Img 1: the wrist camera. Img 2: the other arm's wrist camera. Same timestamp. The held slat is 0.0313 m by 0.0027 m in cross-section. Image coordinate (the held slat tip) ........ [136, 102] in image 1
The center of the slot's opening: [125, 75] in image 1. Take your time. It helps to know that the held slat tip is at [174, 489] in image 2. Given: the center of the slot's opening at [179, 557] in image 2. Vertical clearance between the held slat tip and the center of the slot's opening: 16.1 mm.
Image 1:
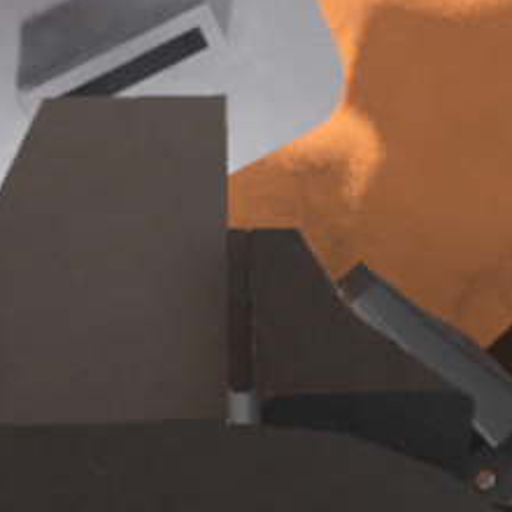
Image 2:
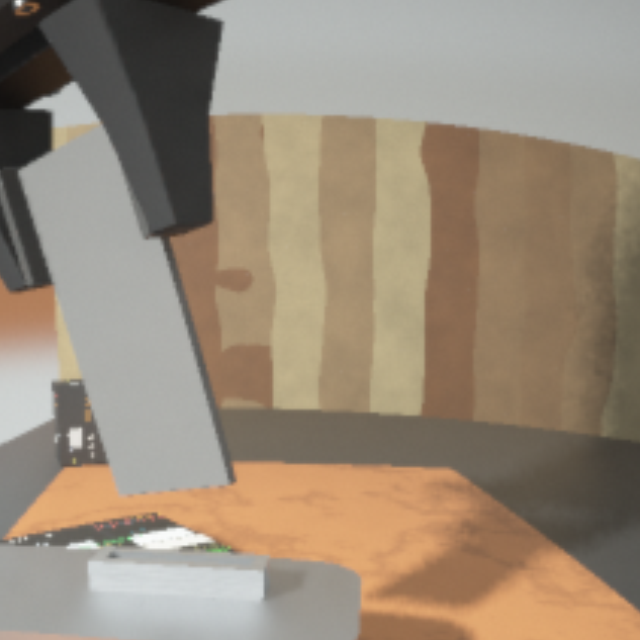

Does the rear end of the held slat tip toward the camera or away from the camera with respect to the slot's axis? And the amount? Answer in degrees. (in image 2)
1 deg away
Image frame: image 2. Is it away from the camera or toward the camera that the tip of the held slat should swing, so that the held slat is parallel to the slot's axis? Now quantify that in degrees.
1 deg away
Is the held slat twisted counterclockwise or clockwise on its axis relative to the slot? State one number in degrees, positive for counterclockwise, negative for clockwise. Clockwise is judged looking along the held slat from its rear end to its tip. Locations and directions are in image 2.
-23
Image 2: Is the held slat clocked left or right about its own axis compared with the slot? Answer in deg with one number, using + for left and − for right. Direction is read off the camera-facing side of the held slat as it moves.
+23
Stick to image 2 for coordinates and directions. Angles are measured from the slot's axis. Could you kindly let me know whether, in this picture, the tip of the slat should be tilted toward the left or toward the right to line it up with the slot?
The tip should be tilted toward the left.
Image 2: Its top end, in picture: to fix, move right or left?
right
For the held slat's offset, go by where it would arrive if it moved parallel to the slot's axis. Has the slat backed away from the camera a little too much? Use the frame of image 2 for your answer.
No
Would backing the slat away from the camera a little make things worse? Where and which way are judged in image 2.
No
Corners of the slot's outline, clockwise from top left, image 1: [39, 105], [199, 24], [209, 47], [51, 127]
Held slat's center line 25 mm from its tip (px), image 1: [120, 168]
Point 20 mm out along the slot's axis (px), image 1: [137, 101]
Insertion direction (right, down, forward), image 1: [-0.23, -0.28, 0.93]
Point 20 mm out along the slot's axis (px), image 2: [177, 471]
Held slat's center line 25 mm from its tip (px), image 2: [142, 379]
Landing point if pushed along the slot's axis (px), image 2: [176, 559]
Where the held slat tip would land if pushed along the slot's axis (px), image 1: [127, 82]
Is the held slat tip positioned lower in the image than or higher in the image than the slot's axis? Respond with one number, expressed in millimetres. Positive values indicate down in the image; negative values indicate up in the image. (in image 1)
+1
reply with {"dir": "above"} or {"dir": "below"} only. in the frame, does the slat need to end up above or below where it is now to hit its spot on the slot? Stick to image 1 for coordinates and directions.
{"dir": "above"}
